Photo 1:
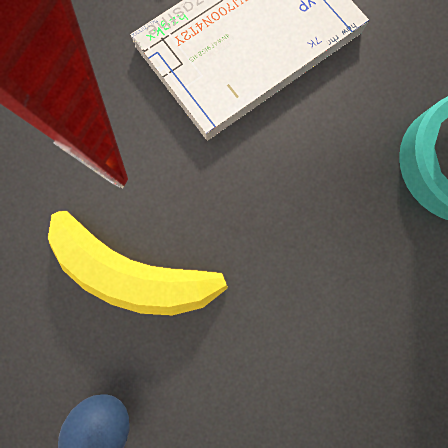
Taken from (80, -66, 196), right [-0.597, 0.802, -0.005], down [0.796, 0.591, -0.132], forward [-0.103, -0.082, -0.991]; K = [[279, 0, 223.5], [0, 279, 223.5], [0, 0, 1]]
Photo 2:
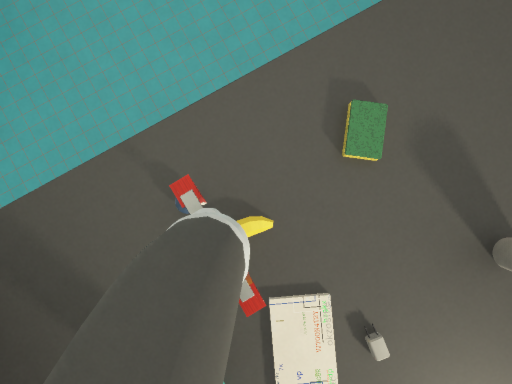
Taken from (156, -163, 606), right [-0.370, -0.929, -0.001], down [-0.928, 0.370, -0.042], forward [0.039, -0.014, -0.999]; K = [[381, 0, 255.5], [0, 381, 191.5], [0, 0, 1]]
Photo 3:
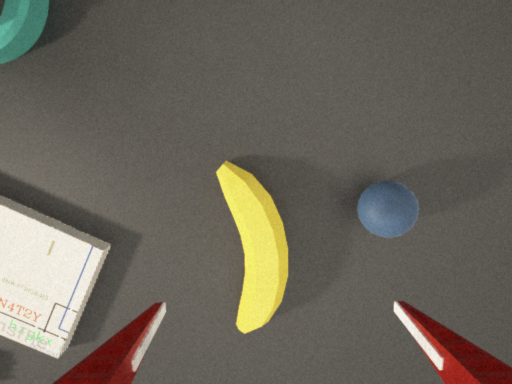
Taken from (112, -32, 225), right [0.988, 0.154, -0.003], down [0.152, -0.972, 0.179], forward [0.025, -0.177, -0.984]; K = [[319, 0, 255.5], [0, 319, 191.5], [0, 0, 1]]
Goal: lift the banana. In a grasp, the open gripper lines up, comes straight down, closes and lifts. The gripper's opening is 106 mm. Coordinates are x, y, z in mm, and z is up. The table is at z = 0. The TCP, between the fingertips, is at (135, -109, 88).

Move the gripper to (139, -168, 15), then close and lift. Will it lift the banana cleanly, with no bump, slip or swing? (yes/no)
no

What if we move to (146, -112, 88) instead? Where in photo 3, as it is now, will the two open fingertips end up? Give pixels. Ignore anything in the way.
(189, 317) and (416, 315)

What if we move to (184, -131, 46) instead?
(261, 314) and (434, 313)

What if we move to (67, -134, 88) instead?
(19, 334) and (242, 333)

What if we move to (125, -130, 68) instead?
(154, 320) and (350, 319)

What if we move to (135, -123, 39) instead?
(185, 286) and (355, 285)

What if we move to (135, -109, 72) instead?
(174, 289) and (380, 288)

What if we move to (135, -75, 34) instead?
(196, 209) and (369, 208)
